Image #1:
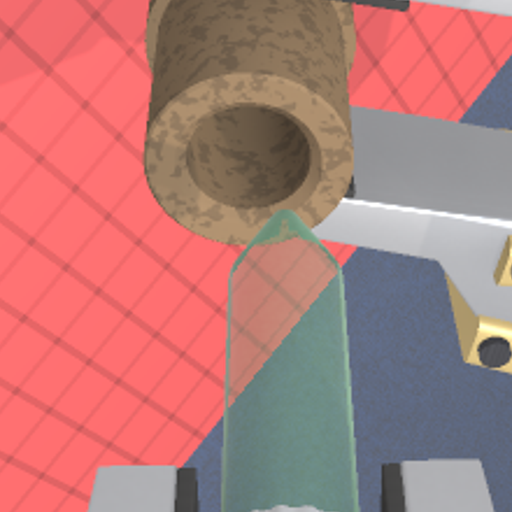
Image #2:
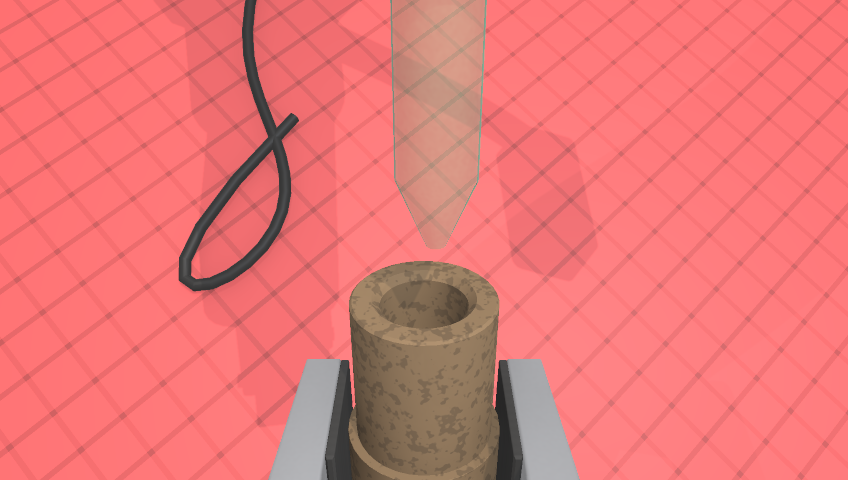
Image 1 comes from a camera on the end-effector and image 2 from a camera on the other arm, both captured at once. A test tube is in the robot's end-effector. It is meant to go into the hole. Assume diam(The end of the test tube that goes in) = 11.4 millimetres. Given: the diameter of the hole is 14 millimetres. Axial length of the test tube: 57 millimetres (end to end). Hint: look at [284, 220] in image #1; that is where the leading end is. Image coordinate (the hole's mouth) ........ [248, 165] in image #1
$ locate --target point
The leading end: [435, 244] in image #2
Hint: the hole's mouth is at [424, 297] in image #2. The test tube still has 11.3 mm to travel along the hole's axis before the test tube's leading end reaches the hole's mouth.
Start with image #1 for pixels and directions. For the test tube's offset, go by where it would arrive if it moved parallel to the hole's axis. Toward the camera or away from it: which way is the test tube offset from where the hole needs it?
Toward
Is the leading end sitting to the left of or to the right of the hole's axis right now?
Right
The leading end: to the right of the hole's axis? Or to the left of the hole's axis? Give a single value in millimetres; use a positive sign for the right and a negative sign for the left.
3.9
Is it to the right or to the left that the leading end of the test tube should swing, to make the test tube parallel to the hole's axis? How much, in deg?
0°
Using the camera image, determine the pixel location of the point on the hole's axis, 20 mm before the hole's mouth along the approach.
[246, 279]
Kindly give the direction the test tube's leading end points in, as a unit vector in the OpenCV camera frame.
[-0.01, -0.58, 0.81]
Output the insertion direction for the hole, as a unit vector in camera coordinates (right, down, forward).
[-0.01, -0.58, 0.81]
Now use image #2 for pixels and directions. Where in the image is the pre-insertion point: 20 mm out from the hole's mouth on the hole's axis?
[424, 178]
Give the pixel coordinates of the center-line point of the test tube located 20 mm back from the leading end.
[437, 107]
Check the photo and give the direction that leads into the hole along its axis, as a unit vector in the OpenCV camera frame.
[0.00, 0.88, 0.47]
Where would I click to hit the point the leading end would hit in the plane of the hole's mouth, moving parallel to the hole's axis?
[434, 310]
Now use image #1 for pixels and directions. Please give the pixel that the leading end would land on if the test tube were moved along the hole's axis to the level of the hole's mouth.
[283, 158]
